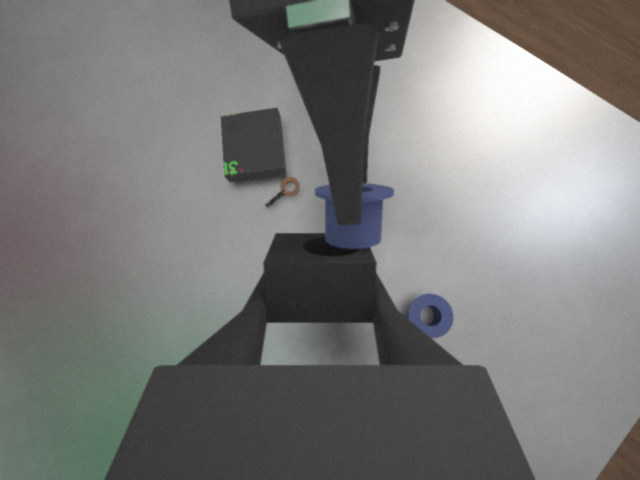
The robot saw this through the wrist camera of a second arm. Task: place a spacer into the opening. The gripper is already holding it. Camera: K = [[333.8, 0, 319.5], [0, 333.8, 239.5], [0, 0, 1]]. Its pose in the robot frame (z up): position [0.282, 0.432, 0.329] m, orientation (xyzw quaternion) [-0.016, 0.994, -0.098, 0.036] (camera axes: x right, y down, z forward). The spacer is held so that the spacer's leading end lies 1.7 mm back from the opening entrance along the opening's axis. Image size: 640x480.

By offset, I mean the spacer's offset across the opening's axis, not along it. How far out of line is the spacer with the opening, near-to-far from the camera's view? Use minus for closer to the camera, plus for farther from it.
+6 mm
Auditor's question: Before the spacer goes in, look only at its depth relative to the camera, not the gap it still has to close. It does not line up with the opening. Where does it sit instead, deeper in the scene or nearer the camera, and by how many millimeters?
Deeper in the scene, 6 mm
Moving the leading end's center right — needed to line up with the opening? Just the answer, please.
no
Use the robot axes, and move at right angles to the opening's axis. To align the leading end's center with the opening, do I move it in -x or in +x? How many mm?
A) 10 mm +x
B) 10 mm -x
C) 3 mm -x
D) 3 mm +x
A
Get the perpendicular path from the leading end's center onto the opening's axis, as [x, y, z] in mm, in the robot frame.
[10.1, 2.8, 4.9]
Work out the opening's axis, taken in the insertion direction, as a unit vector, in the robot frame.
[0.00, 0.87, -0.50]
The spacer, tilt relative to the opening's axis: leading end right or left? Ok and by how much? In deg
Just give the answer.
1° right
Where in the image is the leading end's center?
x=353, y=239
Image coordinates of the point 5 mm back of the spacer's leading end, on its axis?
x=353, y=229
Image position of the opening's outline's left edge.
x=303, y=245
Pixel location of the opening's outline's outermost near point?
x=330, y=256
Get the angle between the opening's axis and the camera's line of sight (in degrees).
70
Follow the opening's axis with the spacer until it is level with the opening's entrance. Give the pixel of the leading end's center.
x=352, y=242
